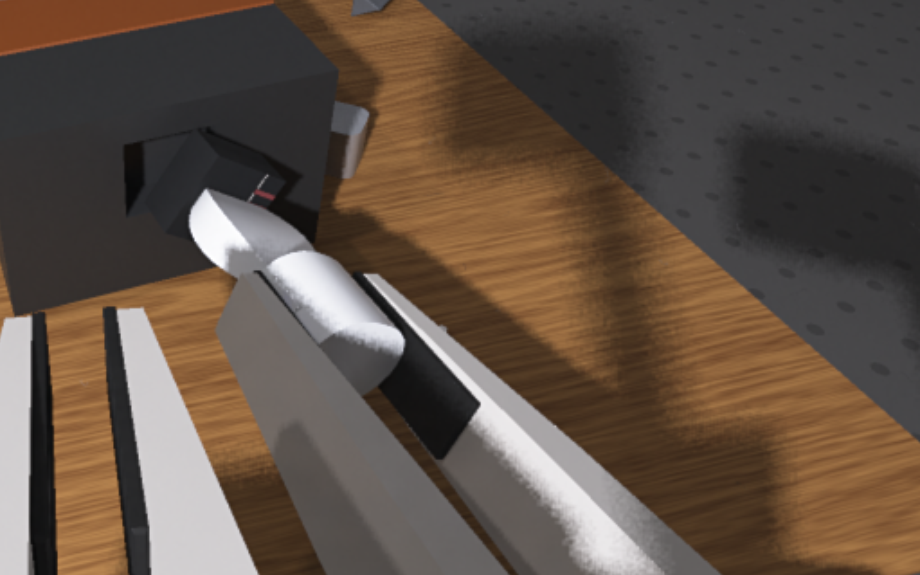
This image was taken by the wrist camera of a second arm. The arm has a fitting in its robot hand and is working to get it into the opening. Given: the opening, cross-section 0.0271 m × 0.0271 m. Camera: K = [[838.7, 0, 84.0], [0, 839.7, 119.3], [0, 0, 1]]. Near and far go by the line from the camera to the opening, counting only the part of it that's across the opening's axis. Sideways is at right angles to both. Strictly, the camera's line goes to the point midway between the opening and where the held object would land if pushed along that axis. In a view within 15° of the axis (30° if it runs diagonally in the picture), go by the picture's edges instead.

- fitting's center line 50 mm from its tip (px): (295, 294)
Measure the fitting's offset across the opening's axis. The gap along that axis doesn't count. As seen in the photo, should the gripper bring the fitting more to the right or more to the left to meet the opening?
It should bring it more to the left.
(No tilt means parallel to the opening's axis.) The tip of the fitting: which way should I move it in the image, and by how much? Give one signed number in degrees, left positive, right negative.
-5°
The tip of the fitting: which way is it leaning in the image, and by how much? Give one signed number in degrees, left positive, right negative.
5°
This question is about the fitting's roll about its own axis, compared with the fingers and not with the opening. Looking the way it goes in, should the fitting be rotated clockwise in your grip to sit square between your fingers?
No
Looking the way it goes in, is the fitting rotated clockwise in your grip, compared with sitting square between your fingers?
Yes
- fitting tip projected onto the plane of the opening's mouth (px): (196, 167)
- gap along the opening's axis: 4 mm
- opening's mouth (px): (169, 172)
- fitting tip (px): (201, 175)
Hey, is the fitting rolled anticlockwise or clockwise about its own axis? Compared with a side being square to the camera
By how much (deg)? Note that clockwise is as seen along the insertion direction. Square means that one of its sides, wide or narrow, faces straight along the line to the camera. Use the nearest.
anticlockwise, 24 deg
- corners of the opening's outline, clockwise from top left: (123, 144), (215, 125), (212, 197), (126, 218)
